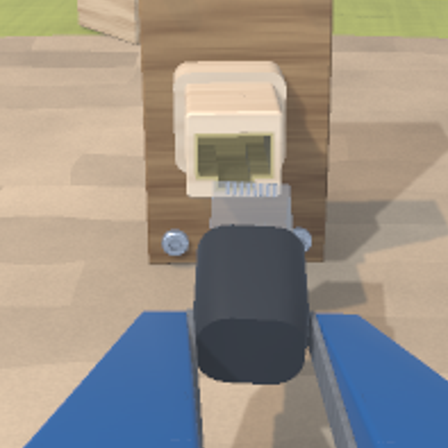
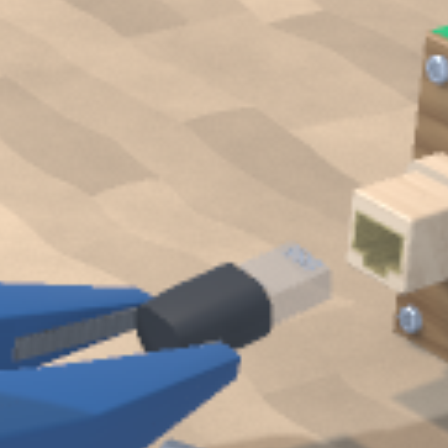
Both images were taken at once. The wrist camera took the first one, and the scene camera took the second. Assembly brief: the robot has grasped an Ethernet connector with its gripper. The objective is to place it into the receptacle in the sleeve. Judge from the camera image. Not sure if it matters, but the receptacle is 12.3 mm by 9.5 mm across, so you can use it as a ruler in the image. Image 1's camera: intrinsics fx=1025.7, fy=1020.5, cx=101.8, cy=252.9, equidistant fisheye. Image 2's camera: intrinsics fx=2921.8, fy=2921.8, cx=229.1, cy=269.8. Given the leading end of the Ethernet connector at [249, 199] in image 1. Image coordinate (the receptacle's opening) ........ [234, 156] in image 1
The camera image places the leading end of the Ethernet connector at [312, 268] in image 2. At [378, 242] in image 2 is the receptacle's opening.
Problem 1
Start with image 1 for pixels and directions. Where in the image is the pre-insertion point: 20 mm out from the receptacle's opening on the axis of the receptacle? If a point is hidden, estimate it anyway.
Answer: [241, 205]
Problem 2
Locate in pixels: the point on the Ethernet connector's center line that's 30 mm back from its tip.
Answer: [250, 326]
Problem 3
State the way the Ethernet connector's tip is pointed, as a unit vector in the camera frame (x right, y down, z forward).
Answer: [0.11, -0.59, 0.80]
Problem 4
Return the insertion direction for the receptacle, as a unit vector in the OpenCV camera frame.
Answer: [0.07, -0.46, 0.89]
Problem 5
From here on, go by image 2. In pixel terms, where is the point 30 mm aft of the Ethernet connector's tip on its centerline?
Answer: [181, 329]
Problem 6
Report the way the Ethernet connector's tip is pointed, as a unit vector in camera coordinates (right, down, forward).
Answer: [0.79, -0.36, 0.49]
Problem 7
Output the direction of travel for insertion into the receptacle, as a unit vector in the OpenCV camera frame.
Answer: [0.76, -0.24, 0.60]
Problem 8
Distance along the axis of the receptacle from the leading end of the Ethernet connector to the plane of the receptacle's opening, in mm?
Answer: 17.8 mm
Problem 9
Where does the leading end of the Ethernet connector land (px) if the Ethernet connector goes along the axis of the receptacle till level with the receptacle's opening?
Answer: [383, 245]
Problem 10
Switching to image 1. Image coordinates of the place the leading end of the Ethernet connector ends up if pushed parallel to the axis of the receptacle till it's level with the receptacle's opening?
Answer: [243, 156]
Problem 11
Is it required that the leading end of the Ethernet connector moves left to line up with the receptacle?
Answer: yes
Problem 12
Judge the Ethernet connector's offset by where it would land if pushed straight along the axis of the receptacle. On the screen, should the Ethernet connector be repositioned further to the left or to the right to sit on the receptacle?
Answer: It should be repositioned further to the left.
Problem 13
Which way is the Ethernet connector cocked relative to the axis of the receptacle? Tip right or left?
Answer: right
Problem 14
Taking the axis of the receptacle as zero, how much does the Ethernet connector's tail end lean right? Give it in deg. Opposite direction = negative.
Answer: -4
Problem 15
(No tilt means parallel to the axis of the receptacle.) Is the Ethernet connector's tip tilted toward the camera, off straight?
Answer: Yes.
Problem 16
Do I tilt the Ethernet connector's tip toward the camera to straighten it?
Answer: No.
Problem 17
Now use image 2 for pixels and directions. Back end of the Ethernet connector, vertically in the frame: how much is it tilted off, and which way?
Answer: 5°, down
